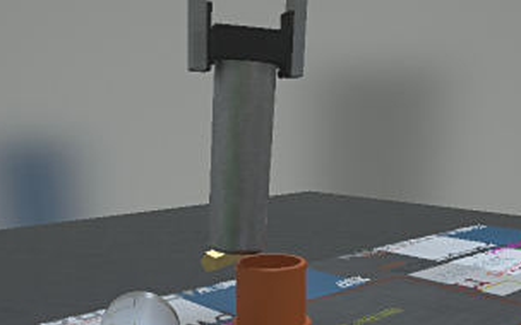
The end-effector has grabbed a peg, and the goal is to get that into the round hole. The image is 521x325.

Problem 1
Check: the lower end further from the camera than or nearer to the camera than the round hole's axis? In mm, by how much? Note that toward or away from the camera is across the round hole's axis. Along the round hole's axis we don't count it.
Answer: Unclear from this view: probably between 7.0 mm nearer and 6.0 mm further. A closer look or another angle would help.

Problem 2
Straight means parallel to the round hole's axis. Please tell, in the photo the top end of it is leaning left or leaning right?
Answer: right

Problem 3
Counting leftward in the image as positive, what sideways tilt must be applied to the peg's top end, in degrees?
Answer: 4.4°

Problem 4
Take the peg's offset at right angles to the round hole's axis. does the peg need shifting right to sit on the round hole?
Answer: yes

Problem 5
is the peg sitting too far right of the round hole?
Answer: no
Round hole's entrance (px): [270, 261]
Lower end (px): [236, 250]
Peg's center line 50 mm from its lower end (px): [243, 112]
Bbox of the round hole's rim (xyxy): [240, 254, 301, 268]
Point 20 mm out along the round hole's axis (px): [270, 209]
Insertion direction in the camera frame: [0.01, 0.95, 0.32]

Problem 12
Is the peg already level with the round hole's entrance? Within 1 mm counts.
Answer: No
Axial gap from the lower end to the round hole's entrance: 5.2 mm
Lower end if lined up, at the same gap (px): [270, 248]
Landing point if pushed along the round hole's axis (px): [236, 264]
